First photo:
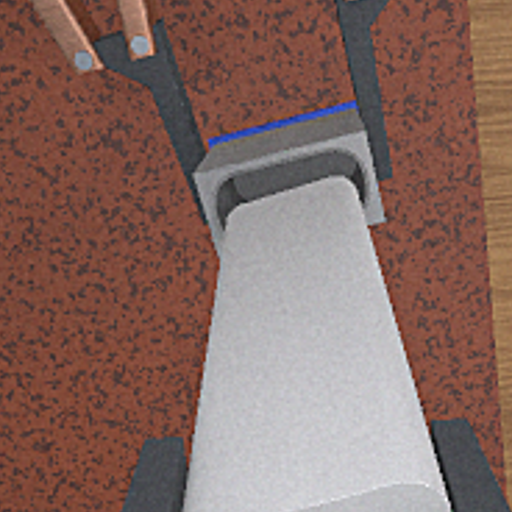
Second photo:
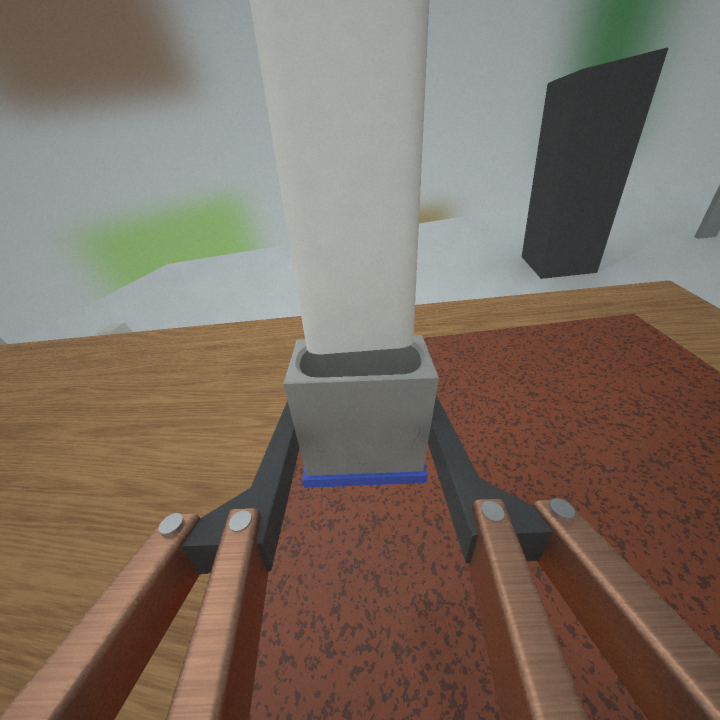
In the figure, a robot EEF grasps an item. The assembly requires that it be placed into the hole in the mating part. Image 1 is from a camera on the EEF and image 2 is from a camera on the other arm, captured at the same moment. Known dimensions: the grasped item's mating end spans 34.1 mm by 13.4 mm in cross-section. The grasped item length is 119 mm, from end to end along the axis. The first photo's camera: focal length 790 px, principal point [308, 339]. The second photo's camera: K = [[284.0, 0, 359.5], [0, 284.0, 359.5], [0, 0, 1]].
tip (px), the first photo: [293, 215]
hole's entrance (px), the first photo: [290, 198]
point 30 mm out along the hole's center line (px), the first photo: [286, 229]
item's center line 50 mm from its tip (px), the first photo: [298, 301]
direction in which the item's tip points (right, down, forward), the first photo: [-0.04, -0.48, 0.88]
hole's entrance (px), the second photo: [360, 355]
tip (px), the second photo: [359, 341]
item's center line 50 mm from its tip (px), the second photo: [348, 151]
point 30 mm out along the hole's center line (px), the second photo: [356, 260]
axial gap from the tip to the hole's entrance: 3.1 mm
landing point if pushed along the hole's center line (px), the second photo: [360, 349]
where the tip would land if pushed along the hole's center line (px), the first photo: [293, 212]
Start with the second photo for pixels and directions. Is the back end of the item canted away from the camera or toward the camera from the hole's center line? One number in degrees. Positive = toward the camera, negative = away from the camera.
-6
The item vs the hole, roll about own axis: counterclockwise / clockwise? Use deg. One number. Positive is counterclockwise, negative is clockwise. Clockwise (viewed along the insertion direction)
3
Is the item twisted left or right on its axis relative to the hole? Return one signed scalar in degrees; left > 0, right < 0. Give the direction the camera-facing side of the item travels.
-3
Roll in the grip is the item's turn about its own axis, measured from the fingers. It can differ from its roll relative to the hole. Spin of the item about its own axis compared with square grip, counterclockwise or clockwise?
counterclockwise
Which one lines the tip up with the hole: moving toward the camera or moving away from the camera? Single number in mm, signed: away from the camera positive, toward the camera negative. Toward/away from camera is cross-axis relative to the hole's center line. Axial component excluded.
-3.6
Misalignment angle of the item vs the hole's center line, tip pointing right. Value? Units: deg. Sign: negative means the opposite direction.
1
